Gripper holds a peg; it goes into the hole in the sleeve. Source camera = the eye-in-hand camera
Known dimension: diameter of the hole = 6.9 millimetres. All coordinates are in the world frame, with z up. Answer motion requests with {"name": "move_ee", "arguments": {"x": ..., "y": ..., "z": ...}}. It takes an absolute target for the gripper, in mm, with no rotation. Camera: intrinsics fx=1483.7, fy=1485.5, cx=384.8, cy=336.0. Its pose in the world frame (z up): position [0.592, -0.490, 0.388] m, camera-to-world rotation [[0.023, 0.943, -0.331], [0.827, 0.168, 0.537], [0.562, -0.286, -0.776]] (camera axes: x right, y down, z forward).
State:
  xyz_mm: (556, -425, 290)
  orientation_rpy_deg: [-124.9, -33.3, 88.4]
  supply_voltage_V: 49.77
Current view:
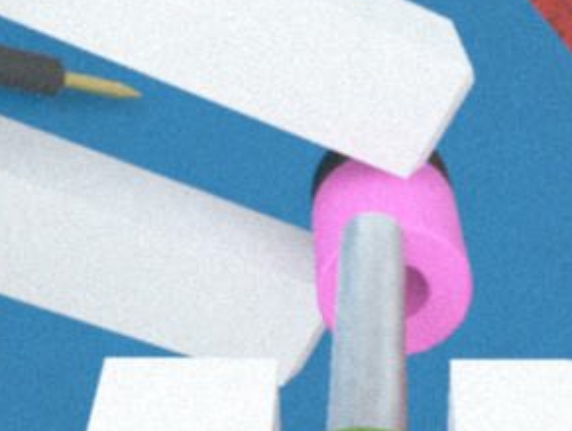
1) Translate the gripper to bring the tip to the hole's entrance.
{"name": "move_ee", "arguments": {"x": 559, "y": -419, "z": 285}}
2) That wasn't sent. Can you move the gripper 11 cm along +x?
{"name": "move_ee", "arguments": {"x": 666, "y": -425, "z": 290}}
